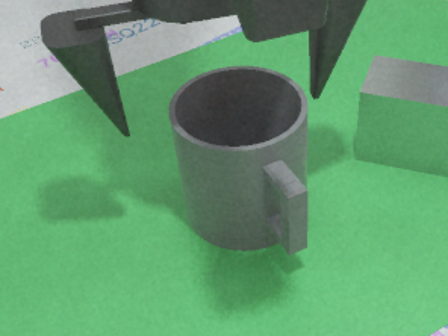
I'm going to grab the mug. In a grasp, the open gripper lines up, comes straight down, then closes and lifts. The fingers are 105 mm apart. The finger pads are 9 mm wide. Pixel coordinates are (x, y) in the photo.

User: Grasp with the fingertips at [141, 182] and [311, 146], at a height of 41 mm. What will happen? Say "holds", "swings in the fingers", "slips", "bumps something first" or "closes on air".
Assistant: holds
